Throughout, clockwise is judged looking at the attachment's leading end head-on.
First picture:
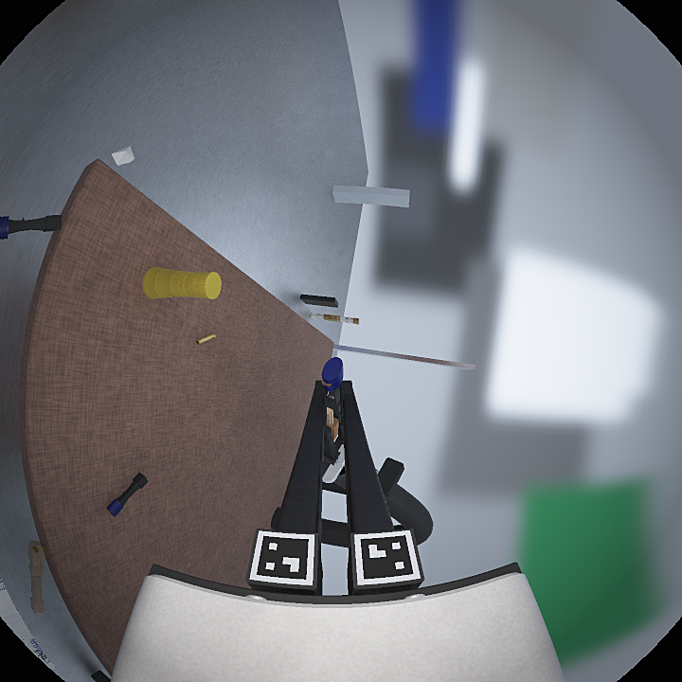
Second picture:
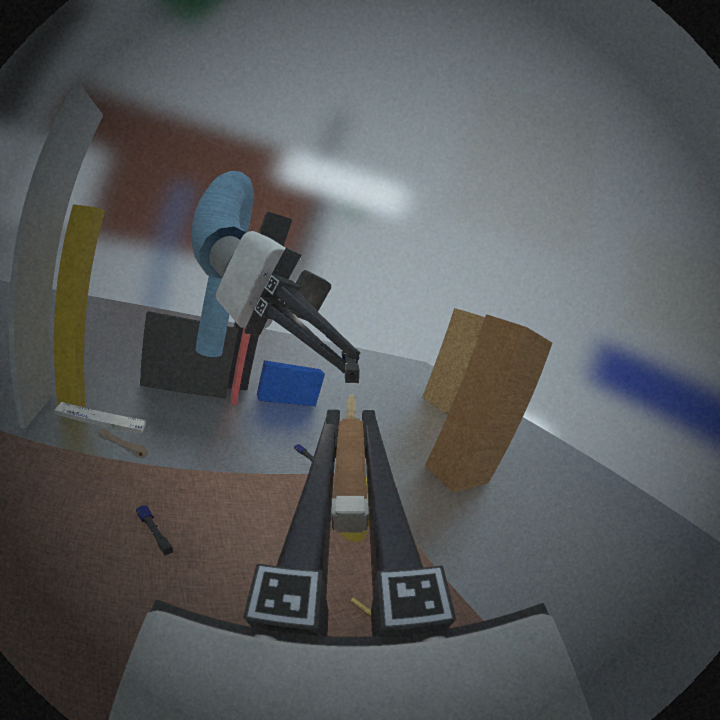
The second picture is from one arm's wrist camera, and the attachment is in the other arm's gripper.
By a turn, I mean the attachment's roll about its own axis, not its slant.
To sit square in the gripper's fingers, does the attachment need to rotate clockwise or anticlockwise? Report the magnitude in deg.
Clockwise, 27 deg
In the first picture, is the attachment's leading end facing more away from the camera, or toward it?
Away
